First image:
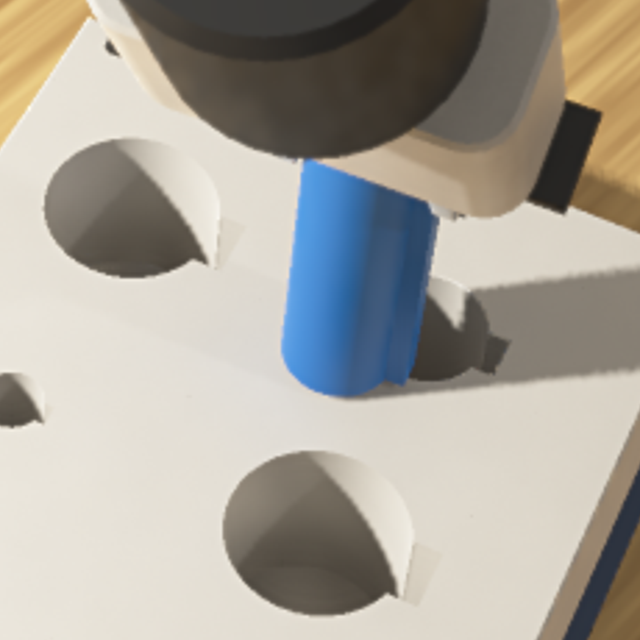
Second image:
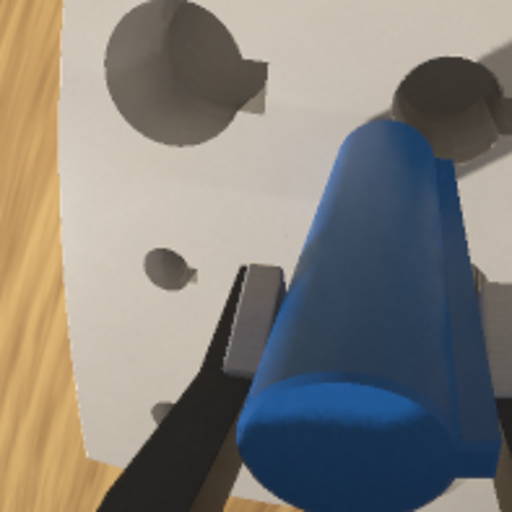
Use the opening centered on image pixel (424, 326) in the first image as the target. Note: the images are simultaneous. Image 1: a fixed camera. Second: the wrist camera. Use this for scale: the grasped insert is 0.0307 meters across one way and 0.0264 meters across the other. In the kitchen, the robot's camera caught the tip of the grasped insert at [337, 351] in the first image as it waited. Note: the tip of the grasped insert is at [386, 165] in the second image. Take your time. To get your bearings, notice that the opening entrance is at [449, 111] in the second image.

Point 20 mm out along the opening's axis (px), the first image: [433, 276]
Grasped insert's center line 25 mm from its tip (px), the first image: [346, 287]
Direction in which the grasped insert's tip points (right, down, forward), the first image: [-0.05, 0.65, 0.76]
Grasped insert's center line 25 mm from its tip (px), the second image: [381, 200]
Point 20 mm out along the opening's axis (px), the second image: [454, 132]
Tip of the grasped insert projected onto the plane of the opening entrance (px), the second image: [386, 164]
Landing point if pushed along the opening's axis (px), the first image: [337, 354]
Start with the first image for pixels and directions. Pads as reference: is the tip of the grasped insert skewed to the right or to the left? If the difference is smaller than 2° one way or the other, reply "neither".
neither
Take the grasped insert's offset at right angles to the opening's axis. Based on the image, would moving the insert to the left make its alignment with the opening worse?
Yes
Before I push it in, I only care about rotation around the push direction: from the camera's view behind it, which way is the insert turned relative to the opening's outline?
Counterclockwise
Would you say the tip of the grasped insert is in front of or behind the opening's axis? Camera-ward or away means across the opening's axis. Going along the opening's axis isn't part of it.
In front
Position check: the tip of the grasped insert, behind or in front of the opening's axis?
In front
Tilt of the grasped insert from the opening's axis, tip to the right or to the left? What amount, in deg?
0°
